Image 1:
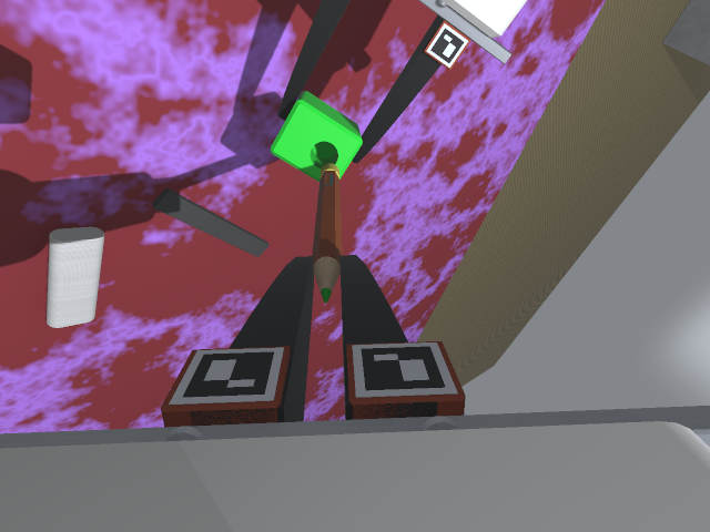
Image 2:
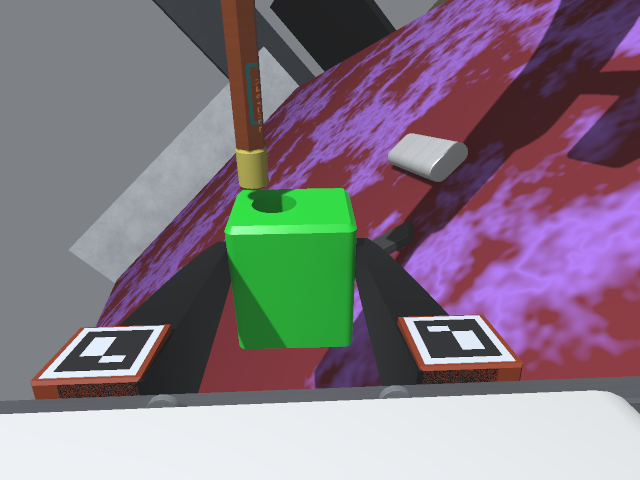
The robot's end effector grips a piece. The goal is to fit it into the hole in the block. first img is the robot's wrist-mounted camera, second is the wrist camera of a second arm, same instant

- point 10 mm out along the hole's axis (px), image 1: (323, 159)
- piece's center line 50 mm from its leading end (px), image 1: (329, 199)
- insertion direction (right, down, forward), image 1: [-0.04, -0.44, 0.90]
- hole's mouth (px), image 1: (324, 155)
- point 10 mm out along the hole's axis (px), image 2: (272, 176)
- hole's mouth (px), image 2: (274, 203)
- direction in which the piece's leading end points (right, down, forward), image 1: [-0.04, -0.44, 0.90]
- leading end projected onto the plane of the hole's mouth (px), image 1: (330, 170)
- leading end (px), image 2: (254, 185)
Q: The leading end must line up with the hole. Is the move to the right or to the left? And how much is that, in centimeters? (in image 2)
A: right, 0.66 cm
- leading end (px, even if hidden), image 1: (330, 172)
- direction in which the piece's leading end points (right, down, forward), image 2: [0.01, 0.87, 0.49]
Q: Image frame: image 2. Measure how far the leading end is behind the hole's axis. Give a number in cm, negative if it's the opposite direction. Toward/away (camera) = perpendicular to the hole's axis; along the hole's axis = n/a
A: 0.62
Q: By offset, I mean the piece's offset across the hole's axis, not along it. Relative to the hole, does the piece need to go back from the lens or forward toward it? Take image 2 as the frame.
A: Forward toward the lens, 6.2 mm.
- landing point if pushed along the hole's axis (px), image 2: (255, 197)
